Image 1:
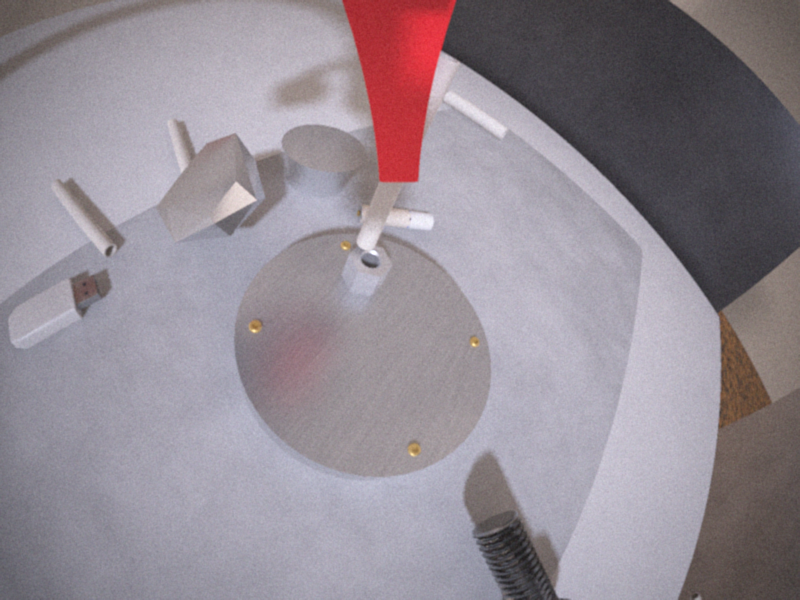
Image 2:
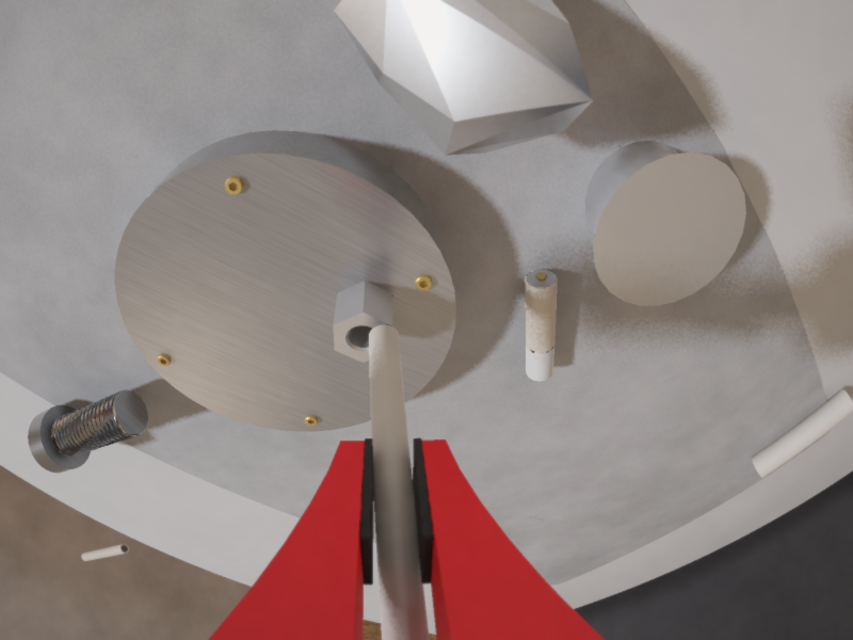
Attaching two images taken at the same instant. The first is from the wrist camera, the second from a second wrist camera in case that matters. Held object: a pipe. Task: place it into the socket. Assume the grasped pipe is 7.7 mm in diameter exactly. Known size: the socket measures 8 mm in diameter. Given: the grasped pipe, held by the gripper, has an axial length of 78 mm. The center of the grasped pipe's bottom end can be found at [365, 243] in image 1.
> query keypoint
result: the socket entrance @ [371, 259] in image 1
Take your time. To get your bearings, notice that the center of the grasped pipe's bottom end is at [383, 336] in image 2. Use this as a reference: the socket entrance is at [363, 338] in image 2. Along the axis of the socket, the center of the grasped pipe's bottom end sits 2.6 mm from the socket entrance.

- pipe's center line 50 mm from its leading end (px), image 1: [411, 136]
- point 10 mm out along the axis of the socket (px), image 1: [378, 242]
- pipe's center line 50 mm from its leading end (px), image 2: [395, 513]
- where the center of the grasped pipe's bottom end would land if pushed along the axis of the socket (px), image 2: [383, 329]
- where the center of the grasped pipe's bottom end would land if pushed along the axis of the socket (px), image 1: [364, 247]
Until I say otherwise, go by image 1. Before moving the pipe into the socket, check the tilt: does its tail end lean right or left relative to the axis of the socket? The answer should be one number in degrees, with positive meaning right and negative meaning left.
-1
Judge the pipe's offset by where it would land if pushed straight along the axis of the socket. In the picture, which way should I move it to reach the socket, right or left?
right
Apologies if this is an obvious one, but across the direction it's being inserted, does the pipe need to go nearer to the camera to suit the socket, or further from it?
nearer
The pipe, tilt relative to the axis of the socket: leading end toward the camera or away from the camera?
toward
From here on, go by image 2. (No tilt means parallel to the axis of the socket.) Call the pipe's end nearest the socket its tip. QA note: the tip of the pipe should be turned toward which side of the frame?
Right
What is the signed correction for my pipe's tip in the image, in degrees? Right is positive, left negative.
2°
